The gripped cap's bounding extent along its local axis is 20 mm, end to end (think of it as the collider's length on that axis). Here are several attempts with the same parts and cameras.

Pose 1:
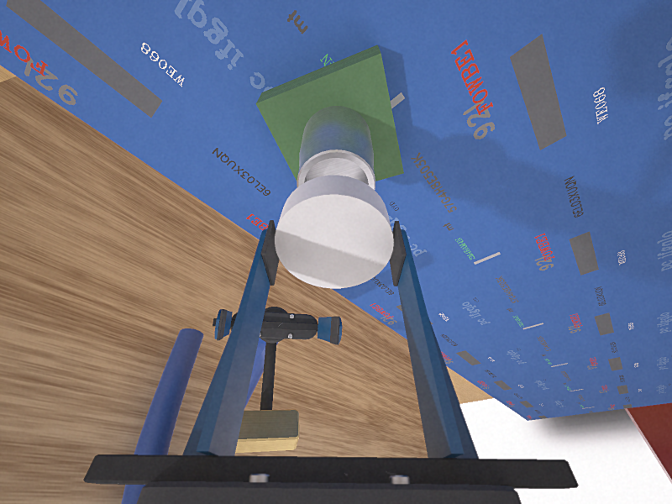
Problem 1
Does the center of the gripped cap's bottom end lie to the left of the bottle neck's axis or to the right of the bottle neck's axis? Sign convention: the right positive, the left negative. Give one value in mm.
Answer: -1

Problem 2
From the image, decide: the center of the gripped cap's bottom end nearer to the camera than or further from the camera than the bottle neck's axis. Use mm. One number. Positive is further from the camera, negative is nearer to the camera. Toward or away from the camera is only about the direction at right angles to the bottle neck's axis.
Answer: -8

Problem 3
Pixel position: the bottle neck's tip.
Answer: (336, 187)

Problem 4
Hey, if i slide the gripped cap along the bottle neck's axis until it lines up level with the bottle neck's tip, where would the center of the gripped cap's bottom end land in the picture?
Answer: (335, 176)

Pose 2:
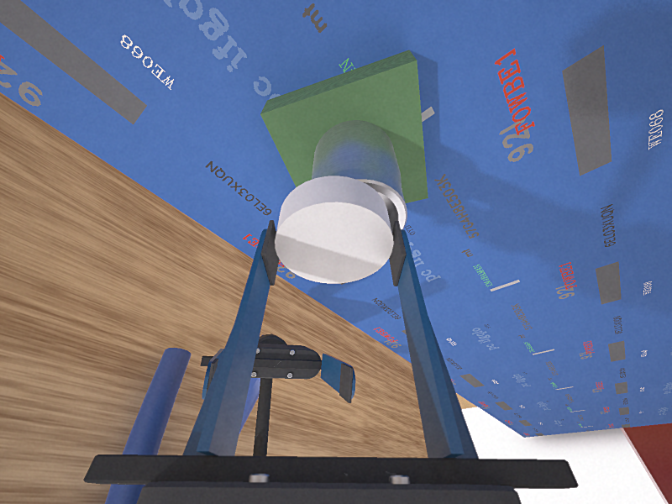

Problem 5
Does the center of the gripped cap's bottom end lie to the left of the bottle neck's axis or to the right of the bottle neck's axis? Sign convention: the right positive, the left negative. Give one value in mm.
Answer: -13

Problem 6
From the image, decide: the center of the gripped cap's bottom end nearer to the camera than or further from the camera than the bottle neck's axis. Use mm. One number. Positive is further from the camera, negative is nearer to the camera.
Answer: -3

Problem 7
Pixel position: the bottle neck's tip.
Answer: (358, 222)

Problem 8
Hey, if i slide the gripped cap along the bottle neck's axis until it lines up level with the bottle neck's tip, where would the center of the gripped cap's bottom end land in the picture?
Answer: (334, 218)

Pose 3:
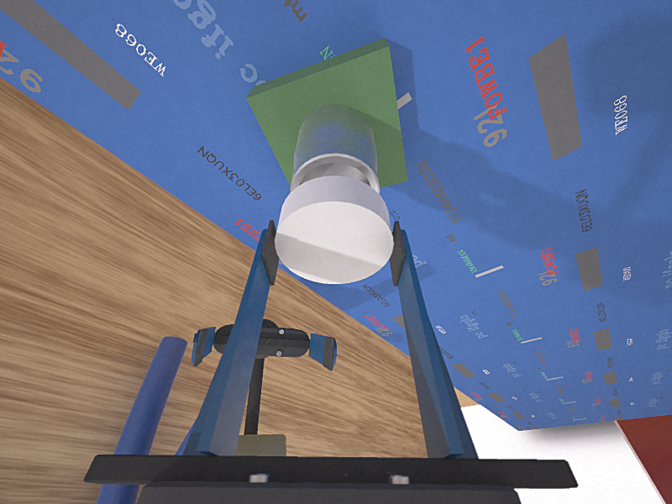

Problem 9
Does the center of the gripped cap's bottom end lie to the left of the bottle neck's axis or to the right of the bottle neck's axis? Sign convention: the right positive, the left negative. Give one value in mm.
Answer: 0

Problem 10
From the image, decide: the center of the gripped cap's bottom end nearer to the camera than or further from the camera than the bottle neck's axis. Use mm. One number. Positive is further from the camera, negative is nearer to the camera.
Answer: 0

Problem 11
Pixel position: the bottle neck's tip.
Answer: (335, 196)

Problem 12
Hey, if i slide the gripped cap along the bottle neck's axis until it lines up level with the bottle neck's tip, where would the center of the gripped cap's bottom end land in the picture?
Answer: (335, 196)

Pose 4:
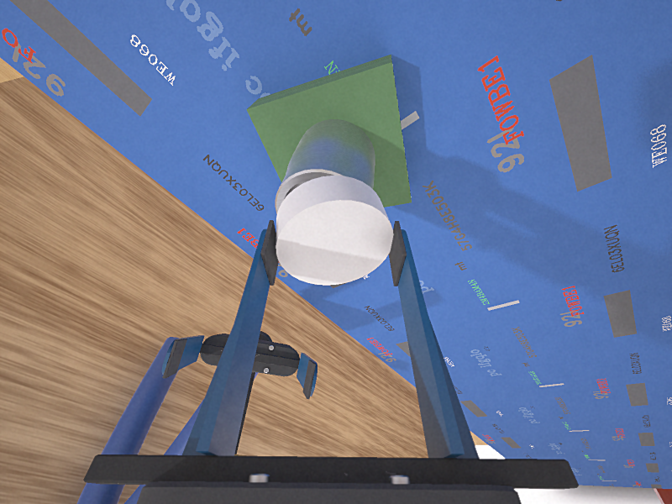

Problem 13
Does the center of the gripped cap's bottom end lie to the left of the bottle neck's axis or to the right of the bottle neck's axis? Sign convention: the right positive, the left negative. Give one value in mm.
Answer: 6

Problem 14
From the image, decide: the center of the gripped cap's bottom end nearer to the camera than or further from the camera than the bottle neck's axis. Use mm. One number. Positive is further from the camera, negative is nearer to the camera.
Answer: -2

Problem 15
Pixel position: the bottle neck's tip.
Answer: (321, 213)

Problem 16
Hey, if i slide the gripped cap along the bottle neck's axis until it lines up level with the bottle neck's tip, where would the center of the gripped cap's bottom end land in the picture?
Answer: (332, 214)

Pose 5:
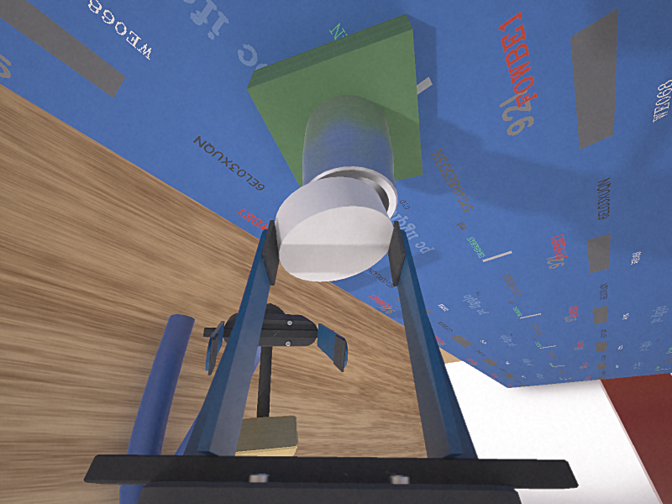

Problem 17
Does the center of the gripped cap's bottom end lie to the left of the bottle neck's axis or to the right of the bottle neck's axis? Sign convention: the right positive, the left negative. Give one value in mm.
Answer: -11

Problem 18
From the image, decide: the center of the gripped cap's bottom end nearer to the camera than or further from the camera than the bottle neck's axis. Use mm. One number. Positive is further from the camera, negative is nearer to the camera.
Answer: 0

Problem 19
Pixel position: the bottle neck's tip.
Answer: (349, 207)

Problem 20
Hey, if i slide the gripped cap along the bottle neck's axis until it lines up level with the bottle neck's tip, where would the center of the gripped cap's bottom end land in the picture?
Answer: (330, 207)
